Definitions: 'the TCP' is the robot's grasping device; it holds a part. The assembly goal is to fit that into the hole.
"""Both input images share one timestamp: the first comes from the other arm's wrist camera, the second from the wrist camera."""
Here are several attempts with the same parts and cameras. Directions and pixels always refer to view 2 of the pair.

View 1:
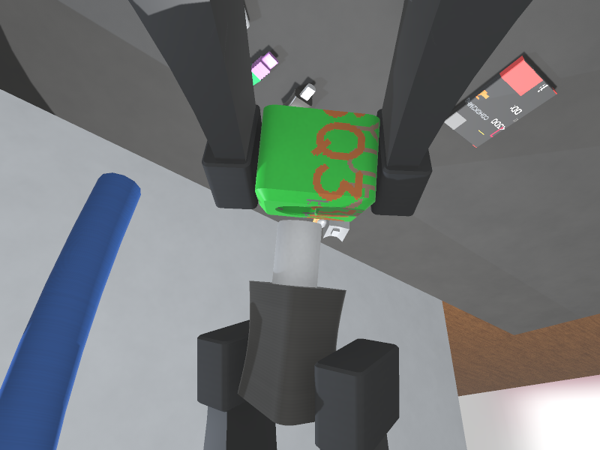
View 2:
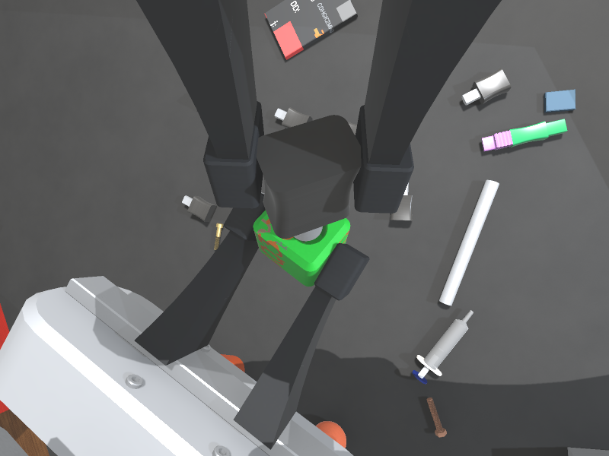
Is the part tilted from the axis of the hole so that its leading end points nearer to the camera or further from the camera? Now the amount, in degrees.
0°

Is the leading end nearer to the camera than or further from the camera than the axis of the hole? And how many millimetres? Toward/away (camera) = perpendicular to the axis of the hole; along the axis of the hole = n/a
nearer, 1.2 mm

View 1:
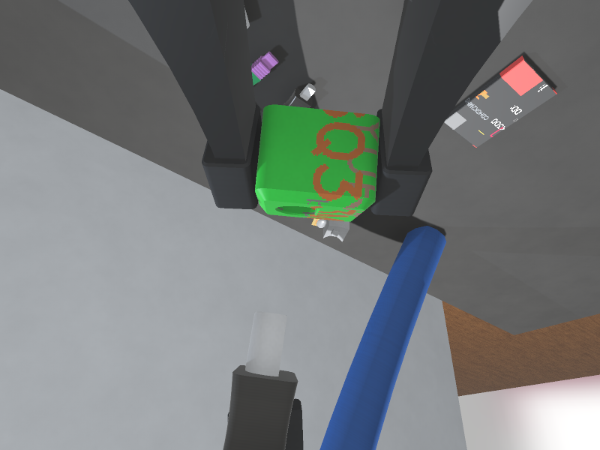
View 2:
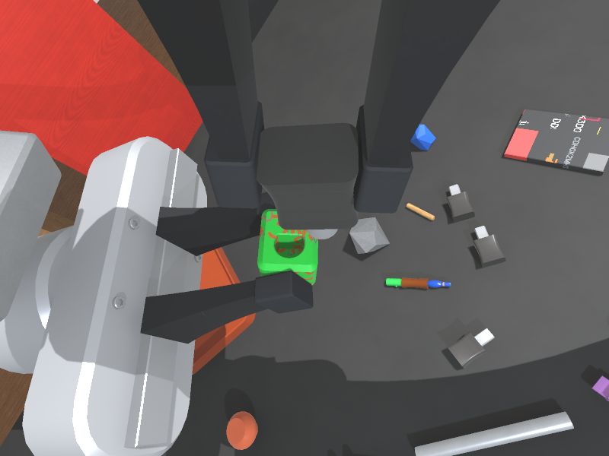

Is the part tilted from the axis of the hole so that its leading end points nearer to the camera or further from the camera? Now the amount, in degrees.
further, 3°

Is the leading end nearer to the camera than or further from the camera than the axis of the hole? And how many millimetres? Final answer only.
nearer, 4.0 mm

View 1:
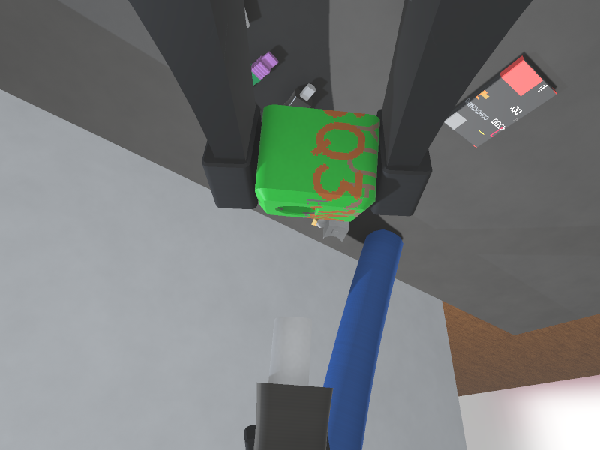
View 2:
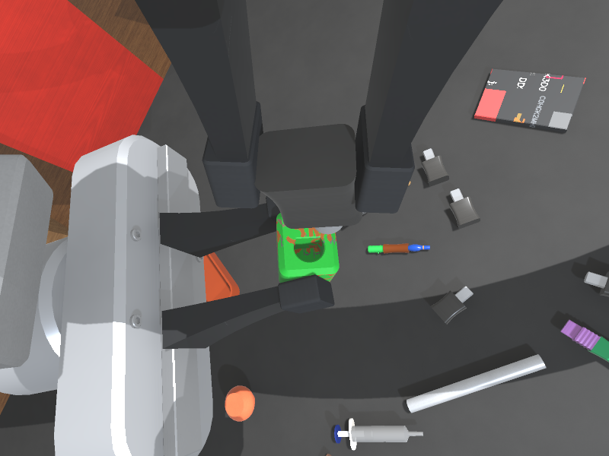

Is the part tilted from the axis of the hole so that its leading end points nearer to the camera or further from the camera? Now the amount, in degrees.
further, 6°

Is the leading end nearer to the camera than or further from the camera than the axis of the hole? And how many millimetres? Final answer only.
further, 2.6 mm

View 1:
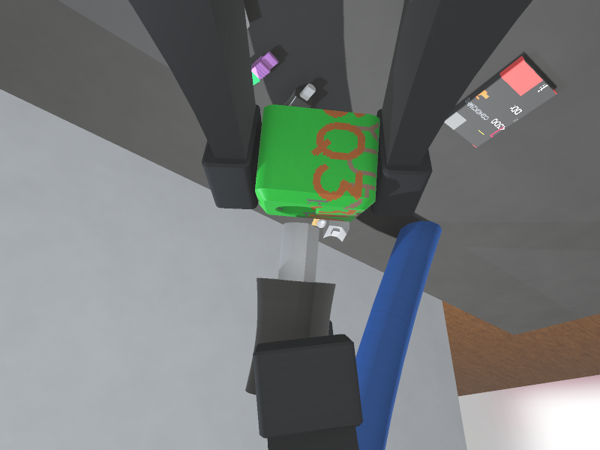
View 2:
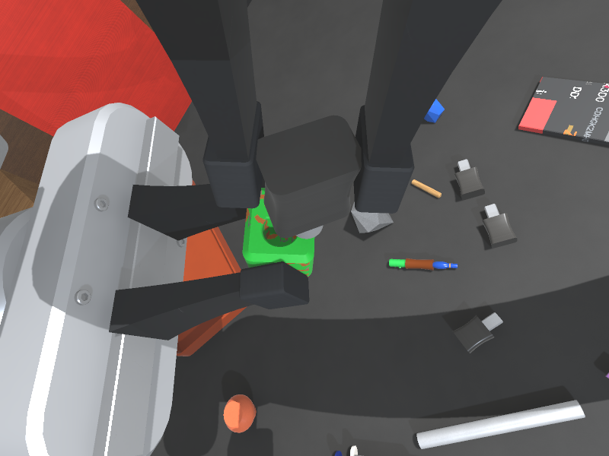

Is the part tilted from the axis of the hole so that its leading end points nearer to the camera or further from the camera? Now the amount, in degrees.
0°

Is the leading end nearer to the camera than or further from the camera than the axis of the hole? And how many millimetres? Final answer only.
further, 0.3 mm

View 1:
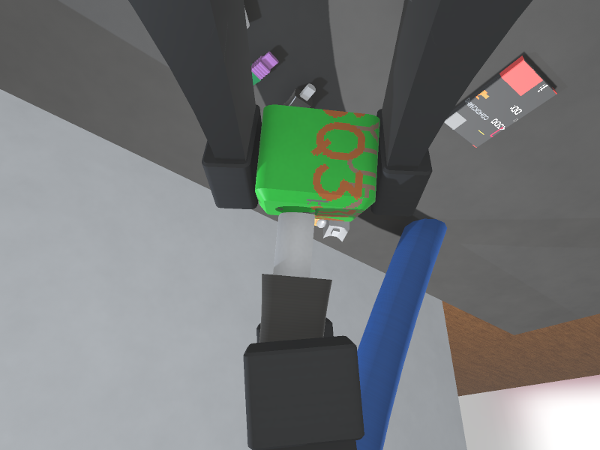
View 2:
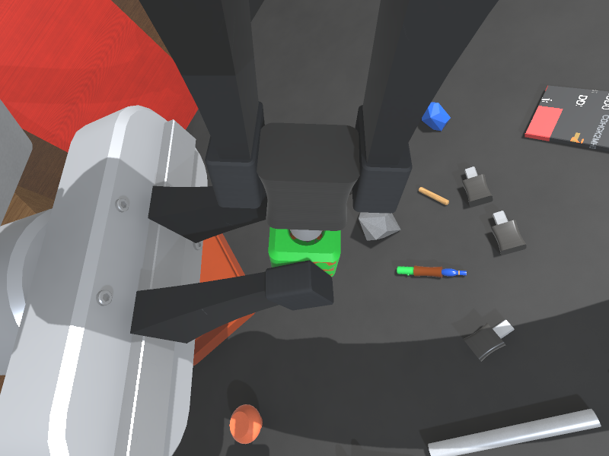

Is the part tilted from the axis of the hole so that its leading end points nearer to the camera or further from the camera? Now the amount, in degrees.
0°

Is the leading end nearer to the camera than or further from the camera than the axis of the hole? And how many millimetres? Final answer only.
0.0 mm

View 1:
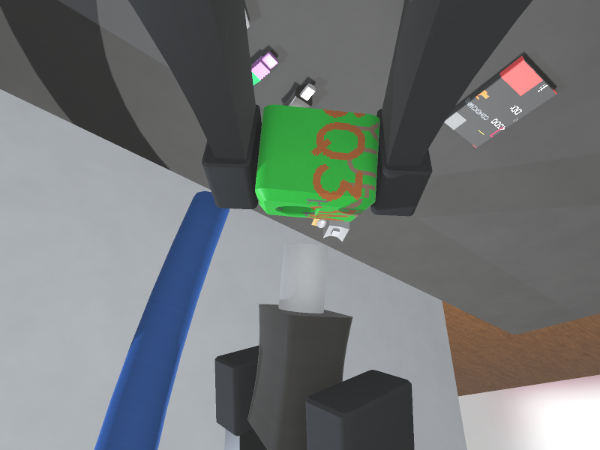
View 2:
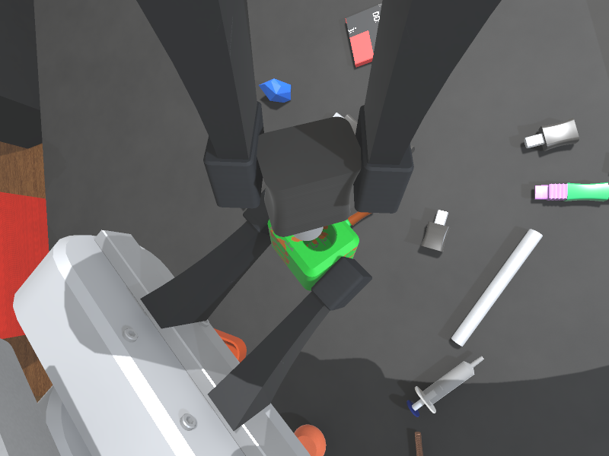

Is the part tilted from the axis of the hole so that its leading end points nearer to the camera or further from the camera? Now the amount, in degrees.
0°

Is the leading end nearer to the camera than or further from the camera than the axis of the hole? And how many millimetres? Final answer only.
nearer, 1.0 mm
